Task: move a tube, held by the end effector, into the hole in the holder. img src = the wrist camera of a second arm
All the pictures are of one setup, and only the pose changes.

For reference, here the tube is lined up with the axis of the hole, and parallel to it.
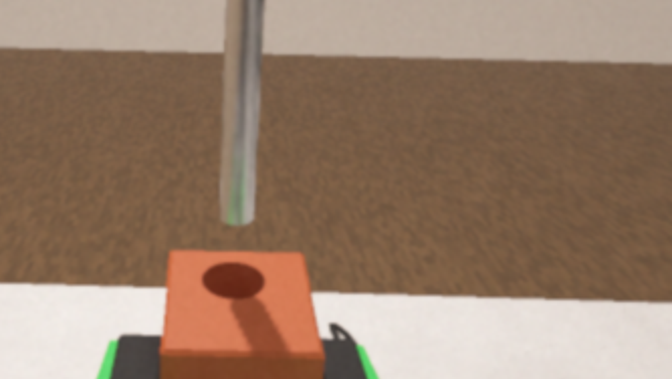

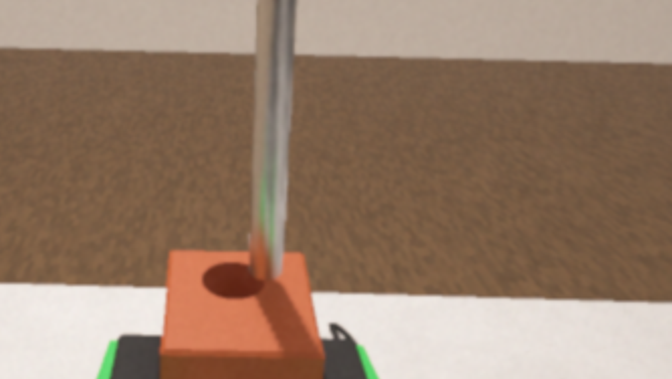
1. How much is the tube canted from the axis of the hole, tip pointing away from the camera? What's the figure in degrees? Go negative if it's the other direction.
1

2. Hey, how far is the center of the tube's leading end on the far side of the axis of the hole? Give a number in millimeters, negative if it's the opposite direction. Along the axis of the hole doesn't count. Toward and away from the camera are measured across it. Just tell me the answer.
-0.2

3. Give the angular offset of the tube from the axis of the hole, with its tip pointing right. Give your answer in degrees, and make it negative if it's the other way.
1

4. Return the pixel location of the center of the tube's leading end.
[265, 269]

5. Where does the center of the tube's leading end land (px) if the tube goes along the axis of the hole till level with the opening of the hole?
[264, 282]

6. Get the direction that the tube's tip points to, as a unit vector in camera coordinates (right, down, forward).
[0.01, 0.89, 0.46]

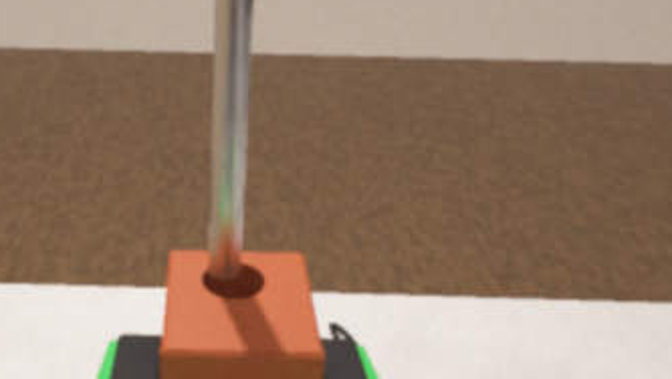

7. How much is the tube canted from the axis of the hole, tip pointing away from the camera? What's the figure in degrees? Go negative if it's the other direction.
0

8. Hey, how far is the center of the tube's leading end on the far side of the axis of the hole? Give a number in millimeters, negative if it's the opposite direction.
2.5

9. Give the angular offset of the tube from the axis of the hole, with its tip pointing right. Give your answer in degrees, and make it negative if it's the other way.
0

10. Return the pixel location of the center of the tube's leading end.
[224, 270]

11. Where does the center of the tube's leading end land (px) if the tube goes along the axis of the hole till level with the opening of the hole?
[224, 270]

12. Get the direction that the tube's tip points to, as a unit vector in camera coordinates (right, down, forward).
[-0.02, 0.90, 0.44]

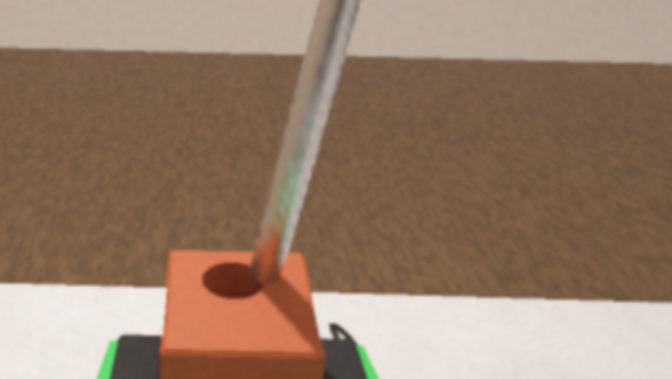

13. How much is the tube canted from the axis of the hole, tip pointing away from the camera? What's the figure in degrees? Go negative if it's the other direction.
4

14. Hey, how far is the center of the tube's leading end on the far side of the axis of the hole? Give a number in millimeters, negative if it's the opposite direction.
2.0

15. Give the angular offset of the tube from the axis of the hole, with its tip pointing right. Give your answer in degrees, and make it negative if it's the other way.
-9

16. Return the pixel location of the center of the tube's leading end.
[265, 272]

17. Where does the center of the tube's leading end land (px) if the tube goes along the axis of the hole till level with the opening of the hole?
[264, 275]

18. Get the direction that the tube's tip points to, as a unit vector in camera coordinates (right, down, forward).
[-0.17, 0.85, 0.50]

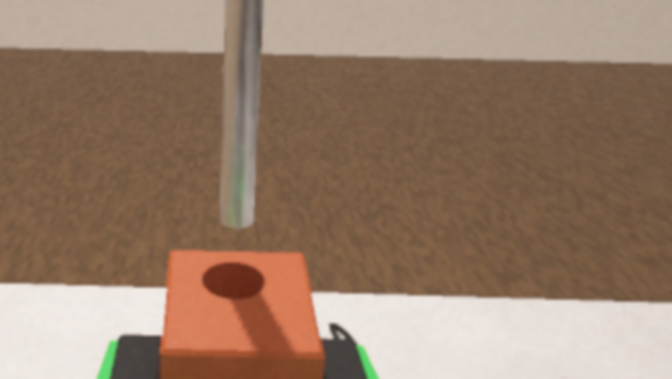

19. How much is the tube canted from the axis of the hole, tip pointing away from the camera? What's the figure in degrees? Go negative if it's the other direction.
-1

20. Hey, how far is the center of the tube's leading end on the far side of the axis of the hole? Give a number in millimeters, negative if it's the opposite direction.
1.7

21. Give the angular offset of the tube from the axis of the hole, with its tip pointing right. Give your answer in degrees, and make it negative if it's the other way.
0

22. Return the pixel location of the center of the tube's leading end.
[236, 219]

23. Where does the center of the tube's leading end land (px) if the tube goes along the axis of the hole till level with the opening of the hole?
[233, 274]

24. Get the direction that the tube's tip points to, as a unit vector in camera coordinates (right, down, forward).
[-0.01, 0.90, 0.43]

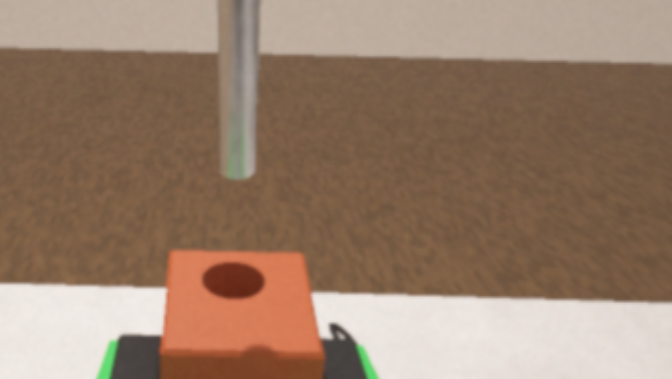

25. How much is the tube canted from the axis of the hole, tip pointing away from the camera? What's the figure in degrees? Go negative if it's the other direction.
8

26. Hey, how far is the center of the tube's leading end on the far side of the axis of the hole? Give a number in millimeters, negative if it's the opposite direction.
-5.2

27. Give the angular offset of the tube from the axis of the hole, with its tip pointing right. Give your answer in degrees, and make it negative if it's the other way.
1

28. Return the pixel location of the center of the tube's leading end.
[236, 168]

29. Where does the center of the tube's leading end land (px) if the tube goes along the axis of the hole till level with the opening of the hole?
[231, 298]

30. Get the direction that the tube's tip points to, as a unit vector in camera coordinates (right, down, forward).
[0.02, 0.83, 0.56]

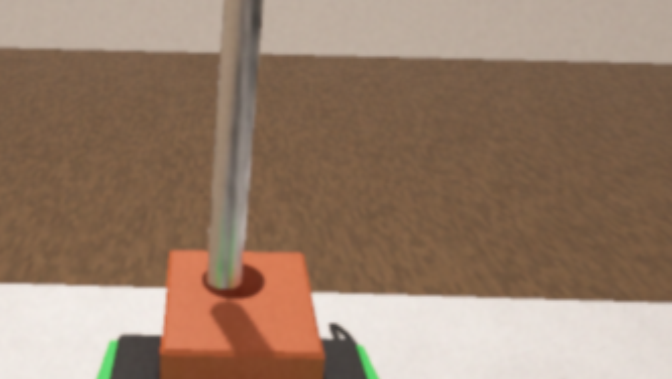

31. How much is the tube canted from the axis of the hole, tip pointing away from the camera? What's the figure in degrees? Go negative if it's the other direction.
-5

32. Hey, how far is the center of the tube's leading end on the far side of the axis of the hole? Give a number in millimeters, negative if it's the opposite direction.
-6.2

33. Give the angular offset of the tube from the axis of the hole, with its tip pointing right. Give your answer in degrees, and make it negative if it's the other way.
-2

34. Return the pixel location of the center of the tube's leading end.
[223, 279]

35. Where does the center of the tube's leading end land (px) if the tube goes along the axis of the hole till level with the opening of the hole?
[223, 302]

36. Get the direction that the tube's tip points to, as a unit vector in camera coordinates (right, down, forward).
[-0.05, 0.93, 0.35]

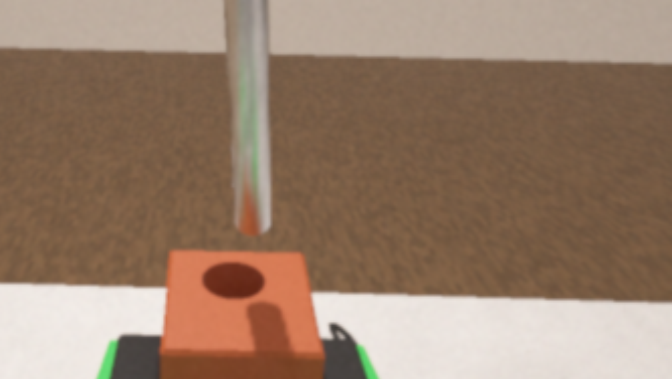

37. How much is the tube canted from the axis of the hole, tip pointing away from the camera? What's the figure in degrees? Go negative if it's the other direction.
17

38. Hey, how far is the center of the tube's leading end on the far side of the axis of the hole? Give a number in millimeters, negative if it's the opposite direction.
-1.0

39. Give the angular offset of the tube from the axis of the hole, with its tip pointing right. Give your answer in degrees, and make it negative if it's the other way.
4

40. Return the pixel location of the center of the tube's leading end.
[252, 222]

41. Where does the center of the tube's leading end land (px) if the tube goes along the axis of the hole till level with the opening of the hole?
[249, 284]

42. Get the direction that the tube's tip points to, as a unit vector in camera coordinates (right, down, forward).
[0.07, 0.74, 0.67]
